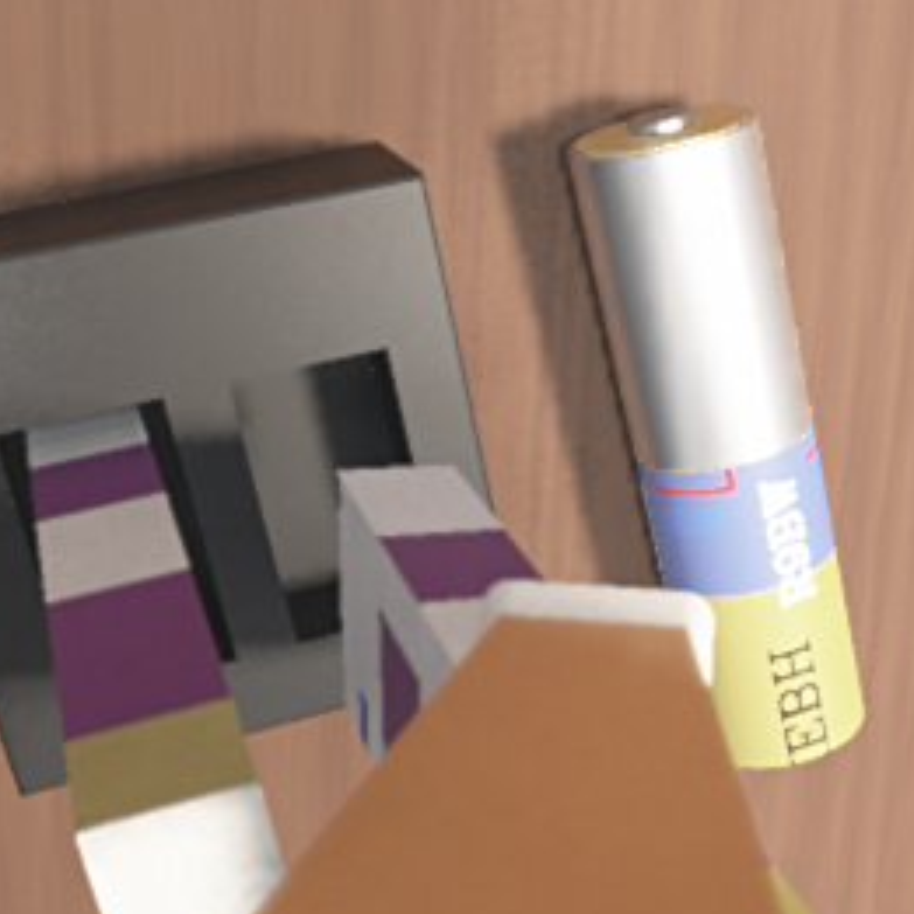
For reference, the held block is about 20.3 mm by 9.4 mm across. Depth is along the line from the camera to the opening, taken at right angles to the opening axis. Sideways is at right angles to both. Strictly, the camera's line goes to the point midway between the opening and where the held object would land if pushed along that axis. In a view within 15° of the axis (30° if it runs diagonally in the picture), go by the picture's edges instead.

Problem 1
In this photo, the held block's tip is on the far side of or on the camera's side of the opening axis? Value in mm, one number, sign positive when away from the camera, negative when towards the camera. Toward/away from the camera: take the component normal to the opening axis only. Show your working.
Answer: Tip at [398, 585], opening at [341, 498]
Gap along the axis ≈ 14.4 mm
Pushed straight in, it lands at [367, 533]
Its miss has a component of 42.3 px away from the camera
Scale that way ≈ 10.77 px/mm
Offset = 42.3 / 10.77 = 3.9 mm
Answer: 3.9
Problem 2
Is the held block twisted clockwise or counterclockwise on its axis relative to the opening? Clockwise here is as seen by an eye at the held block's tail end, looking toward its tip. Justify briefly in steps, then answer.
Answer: Across its tip, its midline runs from [341, 589] to [454, 581]
Matched to the opening, that would run from [342, 600] to [453, 571]
So it's rolled about 11° clockwise
Answer: clockwise
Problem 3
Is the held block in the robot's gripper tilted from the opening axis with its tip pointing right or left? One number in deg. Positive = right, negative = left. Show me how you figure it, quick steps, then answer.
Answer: Tip at [398, 585]
10 mm back along its center line: [423, 627]
If it were straight, that would be at [423, 627]
The difference has a component of 0.0 px left
At about 12.84 px/mm, that's 0.0 / 12.84 = 0.0 mm
Its tail end leans asin(0.0 / 10) = 0° that way
Answer: 0
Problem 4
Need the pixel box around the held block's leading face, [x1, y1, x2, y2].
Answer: [336, 464, 455, 703]
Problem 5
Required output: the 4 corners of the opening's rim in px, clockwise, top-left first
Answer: [227, 382], [387, 347], [446, 605], [297, 644]
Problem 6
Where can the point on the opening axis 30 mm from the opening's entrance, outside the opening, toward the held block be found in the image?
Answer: [409, 613]
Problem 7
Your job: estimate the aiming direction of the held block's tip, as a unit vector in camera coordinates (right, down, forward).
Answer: [-0.38, -0.37, 0.85]
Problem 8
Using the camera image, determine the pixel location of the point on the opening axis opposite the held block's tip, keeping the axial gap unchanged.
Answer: [371, 549]
